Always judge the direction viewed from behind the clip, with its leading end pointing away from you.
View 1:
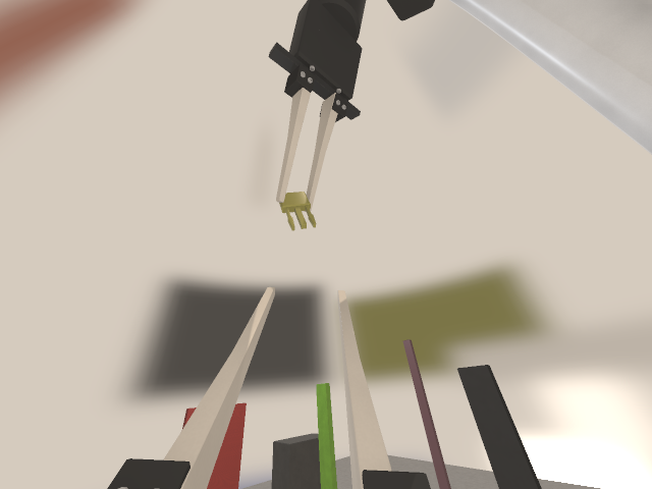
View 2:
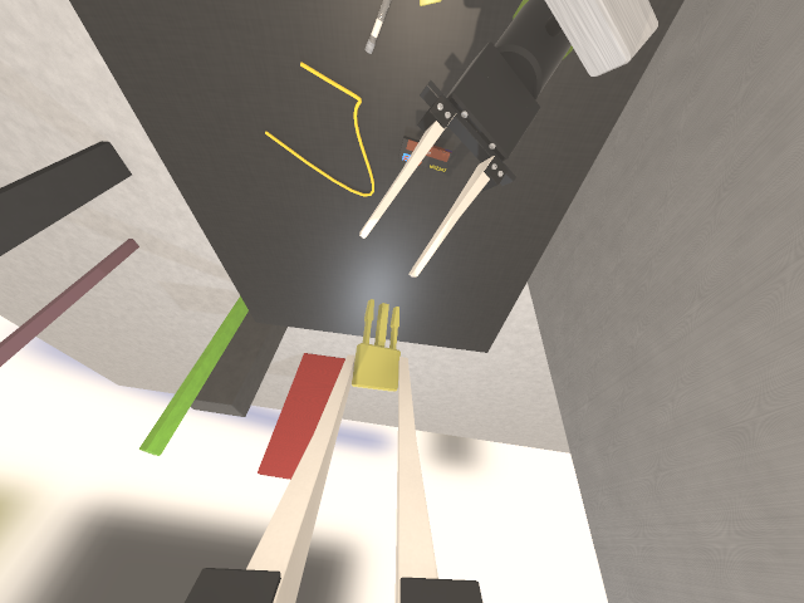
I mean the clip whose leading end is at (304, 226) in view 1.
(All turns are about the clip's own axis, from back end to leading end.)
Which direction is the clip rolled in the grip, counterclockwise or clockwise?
Clockwise
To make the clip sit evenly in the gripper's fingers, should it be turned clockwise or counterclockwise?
Counterclockwise
